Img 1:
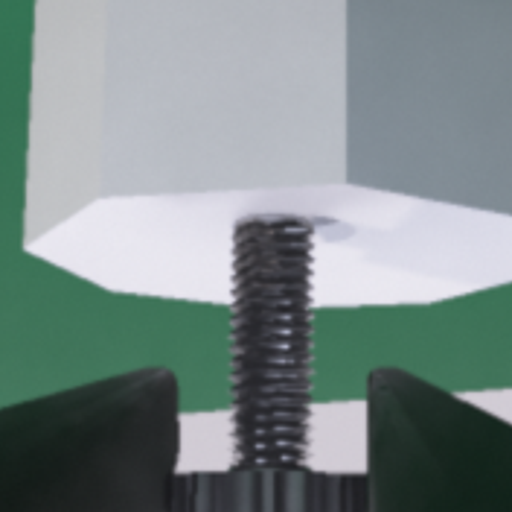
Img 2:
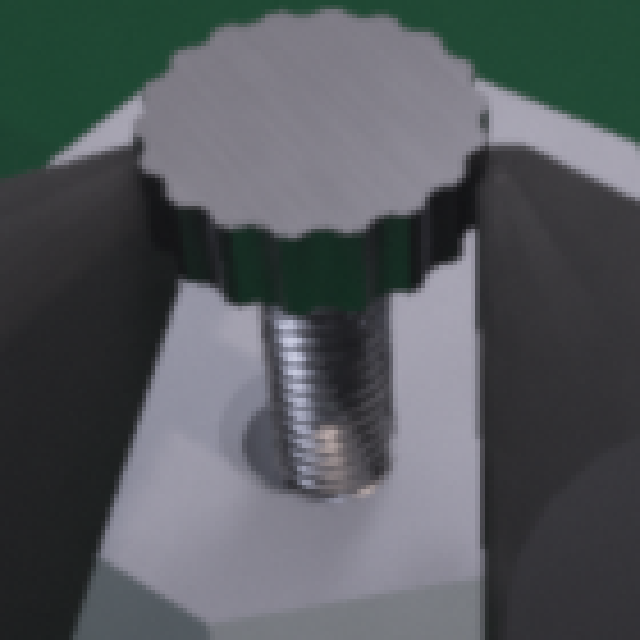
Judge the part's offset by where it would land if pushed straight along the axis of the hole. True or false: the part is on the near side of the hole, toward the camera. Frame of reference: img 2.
True
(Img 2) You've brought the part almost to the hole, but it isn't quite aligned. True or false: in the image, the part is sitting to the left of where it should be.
False
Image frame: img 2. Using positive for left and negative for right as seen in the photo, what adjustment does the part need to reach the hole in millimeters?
+2.2 mm
